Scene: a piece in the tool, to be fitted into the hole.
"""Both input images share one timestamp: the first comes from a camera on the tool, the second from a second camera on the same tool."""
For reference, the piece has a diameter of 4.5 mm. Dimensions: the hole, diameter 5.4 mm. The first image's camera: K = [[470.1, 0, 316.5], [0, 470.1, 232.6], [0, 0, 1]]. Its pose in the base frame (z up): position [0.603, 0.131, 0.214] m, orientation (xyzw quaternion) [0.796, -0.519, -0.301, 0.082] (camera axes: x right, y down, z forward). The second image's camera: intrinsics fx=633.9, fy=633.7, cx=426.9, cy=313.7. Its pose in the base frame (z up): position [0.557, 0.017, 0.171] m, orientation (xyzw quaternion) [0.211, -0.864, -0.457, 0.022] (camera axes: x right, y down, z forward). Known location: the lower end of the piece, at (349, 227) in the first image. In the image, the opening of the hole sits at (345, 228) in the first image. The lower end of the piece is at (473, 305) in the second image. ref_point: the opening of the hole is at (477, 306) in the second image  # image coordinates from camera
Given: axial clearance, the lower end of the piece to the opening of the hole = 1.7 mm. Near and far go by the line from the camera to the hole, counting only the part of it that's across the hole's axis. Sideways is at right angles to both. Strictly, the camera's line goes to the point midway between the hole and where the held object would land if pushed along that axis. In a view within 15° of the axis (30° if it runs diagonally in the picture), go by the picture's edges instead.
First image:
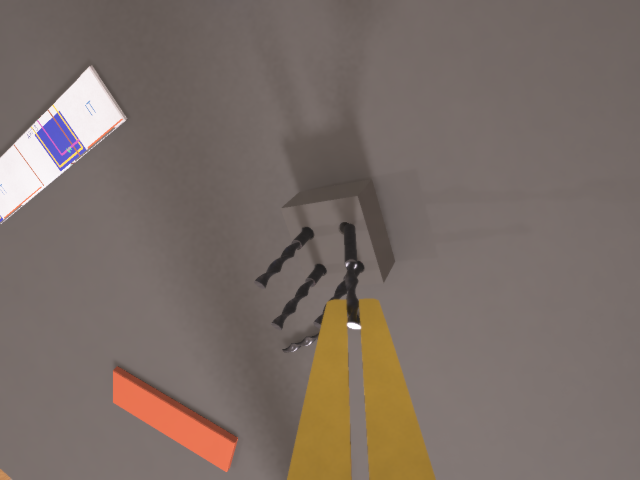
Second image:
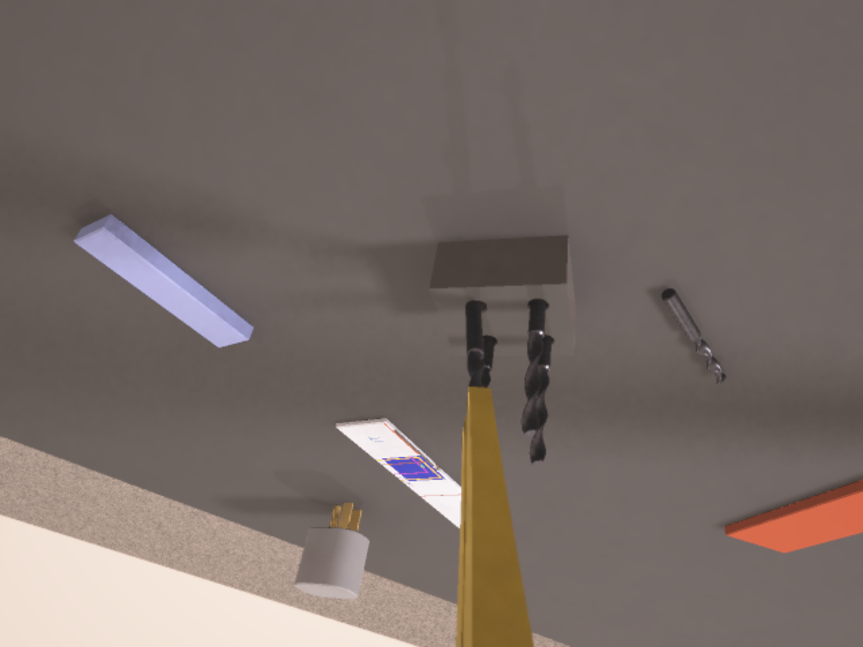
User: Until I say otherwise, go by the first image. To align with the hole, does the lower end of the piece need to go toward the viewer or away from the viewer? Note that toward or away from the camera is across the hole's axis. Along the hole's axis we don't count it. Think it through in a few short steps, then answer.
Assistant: The first image: leading end at (349, 227), hole at (345, 228)
The second image: leading end at (473, 305), hole at (477, 306)
Let g be the gap along the axis, d the offset away from the first image's camera, and s the offset to the right in the first image
s ≈ 1.2 mm
In the first image it looks -1.2 mm out along the axis: 0.55 g + 0.83 d = -1.2
In the second image it looks -0.1 mm out along the axis: 0.8 g + 0.35 d - 0.49 s = -0.1
Solving: g = 1.7 mm, d = -2.6 mm
=> Away
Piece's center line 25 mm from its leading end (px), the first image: (351, 266)
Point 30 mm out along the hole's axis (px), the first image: (315, 266)
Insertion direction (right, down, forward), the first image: [0.39, -0.44, 0.81]
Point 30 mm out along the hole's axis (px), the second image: (465, 395)
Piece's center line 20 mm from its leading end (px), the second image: (475, 346)
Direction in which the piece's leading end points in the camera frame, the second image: [0.03, -0.55, 0.84]
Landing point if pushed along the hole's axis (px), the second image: (473, 301)
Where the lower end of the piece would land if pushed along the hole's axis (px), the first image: (351, 226)

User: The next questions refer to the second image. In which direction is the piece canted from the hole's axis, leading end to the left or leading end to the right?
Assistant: Left

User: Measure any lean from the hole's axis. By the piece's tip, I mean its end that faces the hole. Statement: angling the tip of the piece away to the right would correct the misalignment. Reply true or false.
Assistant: true
